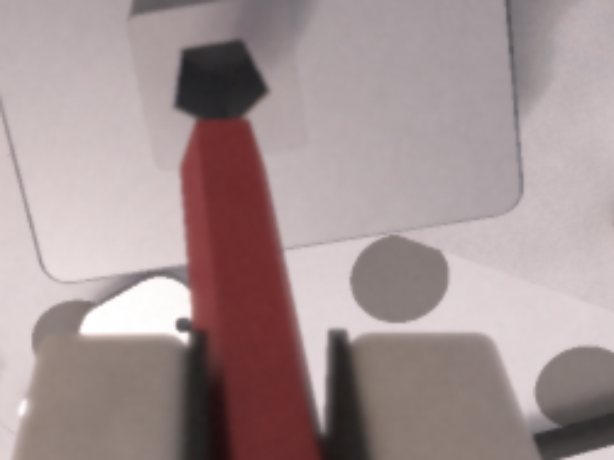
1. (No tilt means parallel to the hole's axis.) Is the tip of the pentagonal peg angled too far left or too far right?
Too far left
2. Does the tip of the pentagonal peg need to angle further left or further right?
Further right
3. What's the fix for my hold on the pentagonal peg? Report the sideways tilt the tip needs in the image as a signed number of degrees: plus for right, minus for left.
3.1°
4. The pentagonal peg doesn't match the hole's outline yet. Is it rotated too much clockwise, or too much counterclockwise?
It's rotated too much clockwise.
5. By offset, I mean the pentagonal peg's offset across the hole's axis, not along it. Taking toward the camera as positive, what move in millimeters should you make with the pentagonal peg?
5.0 mm
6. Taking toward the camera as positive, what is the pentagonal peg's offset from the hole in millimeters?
-5.0 mm
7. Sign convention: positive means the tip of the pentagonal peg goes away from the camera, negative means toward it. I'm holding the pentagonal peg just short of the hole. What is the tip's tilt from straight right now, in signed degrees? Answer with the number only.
-2.9
